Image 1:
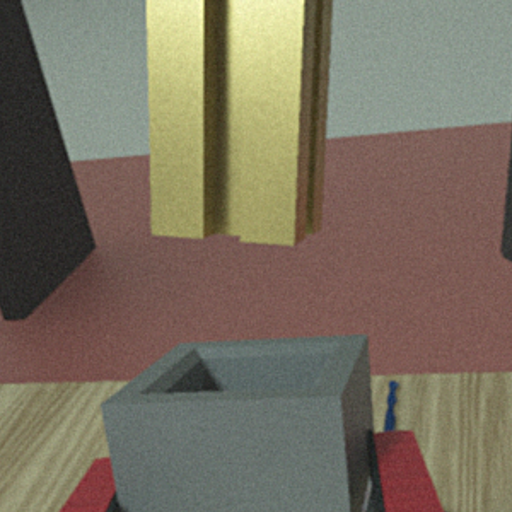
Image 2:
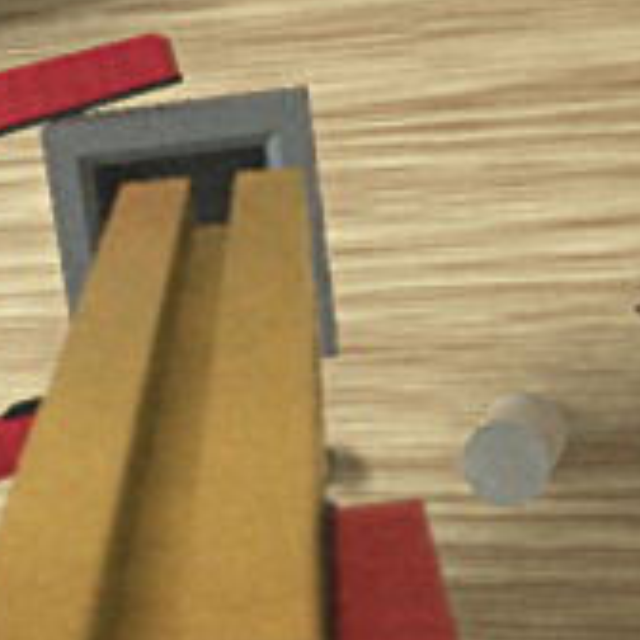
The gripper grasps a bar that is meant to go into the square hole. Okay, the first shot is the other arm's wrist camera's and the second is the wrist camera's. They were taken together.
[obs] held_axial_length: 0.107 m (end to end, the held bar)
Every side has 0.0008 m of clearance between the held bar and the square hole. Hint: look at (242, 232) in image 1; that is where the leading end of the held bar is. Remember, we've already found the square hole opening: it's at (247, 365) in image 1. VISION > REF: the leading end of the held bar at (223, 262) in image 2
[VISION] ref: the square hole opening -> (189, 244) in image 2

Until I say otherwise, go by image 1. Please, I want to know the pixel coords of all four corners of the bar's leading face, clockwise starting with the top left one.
(151, 234), (199, 220), (321, 229), (293, 245)
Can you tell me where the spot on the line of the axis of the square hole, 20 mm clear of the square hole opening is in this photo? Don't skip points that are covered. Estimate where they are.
(231, 228)
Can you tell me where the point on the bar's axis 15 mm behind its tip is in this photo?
(244, 123)
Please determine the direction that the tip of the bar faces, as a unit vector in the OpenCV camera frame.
[-0.05, 0.94, 0.34]
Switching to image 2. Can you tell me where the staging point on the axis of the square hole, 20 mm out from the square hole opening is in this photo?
(175, 269)
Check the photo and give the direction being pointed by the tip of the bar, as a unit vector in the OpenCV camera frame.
[0.01, -0.38, 0.93]
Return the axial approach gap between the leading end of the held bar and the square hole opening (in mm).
18.9
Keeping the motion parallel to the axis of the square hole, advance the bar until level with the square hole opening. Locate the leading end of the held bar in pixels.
(233, 239)
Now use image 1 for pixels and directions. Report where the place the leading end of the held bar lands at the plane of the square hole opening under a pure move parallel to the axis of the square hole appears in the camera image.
(256, 355)
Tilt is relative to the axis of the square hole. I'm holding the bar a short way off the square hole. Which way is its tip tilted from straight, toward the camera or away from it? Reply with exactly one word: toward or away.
away
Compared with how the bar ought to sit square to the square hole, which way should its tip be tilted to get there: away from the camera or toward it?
Toward it
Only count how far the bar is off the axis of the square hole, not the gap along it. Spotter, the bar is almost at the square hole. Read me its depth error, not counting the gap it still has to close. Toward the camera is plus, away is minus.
-5.2 mm
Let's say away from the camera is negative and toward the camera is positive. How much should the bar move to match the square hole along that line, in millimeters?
+5.2 mm
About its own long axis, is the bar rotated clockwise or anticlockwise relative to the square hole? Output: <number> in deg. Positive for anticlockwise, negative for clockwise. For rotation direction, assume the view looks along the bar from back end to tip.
-1
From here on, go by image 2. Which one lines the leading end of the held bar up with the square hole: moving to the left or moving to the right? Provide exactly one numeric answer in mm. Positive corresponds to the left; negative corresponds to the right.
5.3
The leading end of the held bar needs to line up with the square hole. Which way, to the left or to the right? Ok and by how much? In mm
5.3 mm left
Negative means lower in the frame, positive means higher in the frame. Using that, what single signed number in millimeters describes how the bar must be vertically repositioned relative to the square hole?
-0.6 mm
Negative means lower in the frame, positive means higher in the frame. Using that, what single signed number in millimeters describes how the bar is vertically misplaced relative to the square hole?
+0.6 mm
